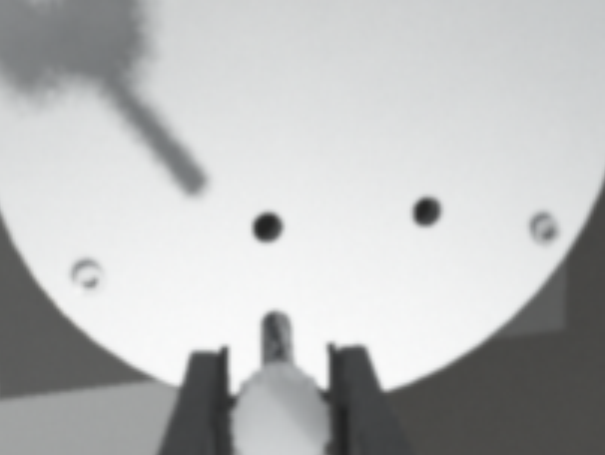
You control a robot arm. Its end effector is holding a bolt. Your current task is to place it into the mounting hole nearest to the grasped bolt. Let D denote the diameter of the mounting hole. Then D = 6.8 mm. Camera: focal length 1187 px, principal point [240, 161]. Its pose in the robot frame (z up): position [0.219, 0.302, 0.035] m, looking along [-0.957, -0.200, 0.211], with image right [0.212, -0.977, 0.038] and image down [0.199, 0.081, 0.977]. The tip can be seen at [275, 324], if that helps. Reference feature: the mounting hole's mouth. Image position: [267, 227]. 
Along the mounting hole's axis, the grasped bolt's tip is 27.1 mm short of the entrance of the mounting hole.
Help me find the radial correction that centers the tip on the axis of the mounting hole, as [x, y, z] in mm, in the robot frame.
[-0.1, -5.9, -9.9]

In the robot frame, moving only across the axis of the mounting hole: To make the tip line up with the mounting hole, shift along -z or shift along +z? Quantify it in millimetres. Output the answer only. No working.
-z, 9.9 mm
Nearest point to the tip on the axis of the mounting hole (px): [306, 266]

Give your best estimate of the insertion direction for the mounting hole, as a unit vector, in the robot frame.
[-1.00, 0.02, 0.00]
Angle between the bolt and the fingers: 0 deg
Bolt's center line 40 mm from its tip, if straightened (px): [347, 415]

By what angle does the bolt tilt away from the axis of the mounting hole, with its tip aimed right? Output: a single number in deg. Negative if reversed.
14

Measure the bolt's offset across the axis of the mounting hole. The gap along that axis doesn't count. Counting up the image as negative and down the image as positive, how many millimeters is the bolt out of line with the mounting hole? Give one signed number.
+10.1 mm

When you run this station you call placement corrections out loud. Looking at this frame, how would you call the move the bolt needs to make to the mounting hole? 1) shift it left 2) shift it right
2

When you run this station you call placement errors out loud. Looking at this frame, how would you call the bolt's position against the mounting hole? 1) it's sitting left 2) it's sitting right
1
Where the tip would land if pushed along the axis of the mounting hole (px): [240, 279]
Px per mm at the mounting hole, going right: 4.9
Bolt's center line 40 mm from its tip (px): [280, 419]
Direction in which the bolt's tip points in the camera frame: [0.01, -0.20, 0.98]
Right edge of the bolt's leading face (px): [292, 324]

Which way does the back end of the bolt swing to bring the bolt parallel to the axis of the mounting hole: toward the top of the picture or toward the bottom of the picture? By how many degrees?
0 deg
